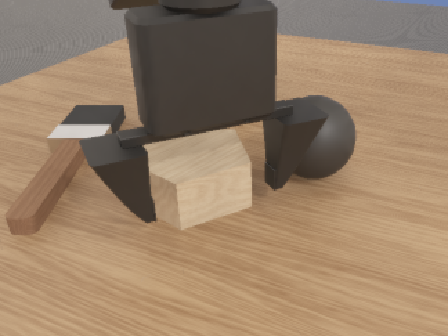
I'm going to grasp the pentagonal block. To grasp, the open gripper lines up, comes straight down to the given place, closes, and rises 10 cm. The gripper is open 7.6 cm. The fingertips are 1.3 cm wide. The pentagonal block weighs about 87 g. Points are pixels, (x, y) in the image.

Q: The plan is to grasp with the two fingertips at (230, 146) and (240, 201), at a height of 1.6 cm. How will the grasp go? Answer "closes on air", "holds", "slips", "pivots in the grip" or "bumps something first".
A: holds
